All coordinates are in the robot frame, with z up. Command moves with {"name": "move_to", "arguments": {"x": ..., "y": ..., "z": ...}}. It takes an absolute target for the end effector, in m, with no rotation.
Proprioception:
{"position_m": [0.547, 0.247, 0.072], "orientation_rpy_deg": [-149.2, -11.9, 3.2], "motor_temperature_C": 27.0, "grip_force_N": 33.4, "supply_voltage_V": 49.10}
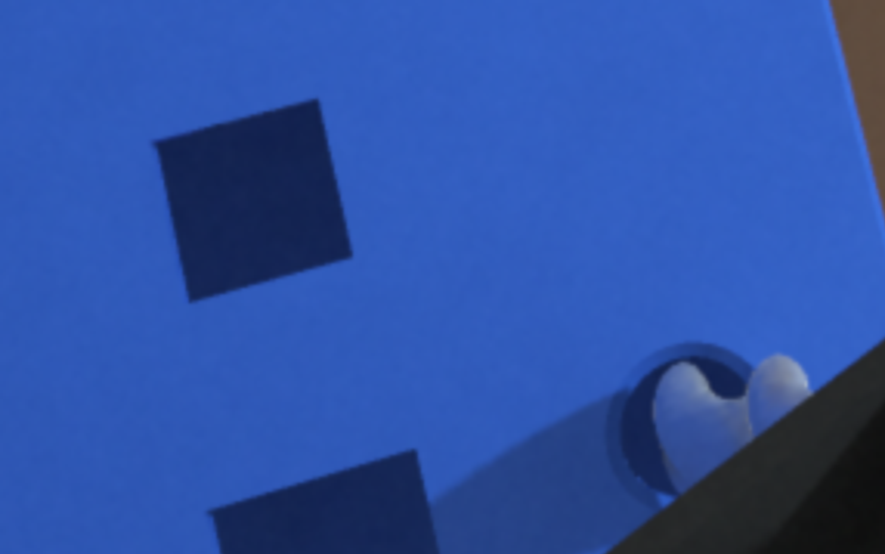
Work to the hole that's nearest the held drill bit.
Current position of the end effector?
[0.547, 0.247, 0.072]

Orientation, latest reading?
[-149.2, -11.9, 3.2]
